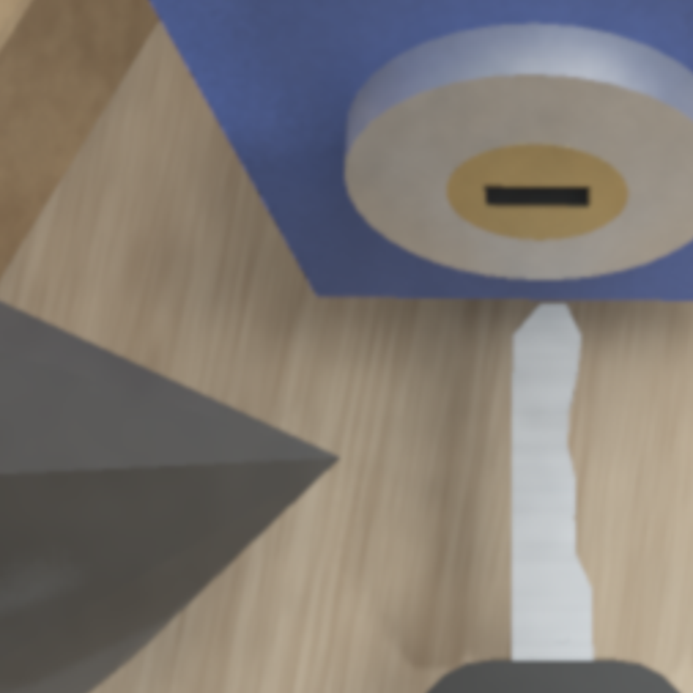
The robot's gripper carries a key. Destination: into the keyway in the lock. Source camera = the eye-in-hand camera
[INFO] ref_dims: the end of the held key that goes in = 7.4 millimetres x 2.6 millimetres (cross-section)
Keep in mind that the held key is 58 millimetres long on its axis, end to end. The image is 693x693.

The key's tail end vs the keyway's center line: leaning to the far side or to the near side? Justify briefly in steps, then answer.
If it were straight, the key would be seen about 67° from end-on
It's seen about 71° from end-on
Its tail end leans 71 - 67 = 4° to the far side, so its leading end points to the near side
Answer: Far side
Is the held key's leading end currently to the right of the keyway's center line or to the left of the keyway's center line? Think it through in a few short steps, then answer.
Leading end at (553, 308), keyway at (537, 196)
Gap along the axis ≈ 0.3 mm
Pushed straight in, it lands at (553, 306)
Its miss has a component of 17.0 px right
Scale that way ≈ 11.97 px/mm
Offset = 17.0 / 11.97 = 1.4 mm
Answer: Right
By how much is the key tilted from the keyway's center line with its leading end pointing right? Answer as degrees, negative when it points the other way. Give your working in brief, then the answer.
Leading end at (553, 308)
30 mm back along its center line: (553, 630)
If it were straight, that would be at (549, 628)
The difference has a component of 3.8 px right
At about 10.97 px/mm, that's 3.8 / 10.97 = 0.3 mm
Its tail end leans asin(0.3 / 30) = 1° that way, so its leading end points left
Answer: -1
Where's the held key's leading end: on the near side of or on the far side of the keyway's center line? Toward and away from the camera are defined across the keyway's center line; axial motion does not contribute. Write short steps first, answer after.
Leading end at (553, 308), keyway at (537, 196)
Gap along the axis ≈ 0.3 mm
Pushed straight in, it lands at (553, 306)
Its miss has a component of 108.1 px to the far side
Scale that way ≈ 5.55 px/mm
Offset = 108.1 / 5.55 = 19.5 mm
Answer: Far side
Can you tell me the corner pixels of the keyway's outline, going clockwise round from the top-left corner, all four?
(483, 184), (590, 185), (589, 207), (485, 206)
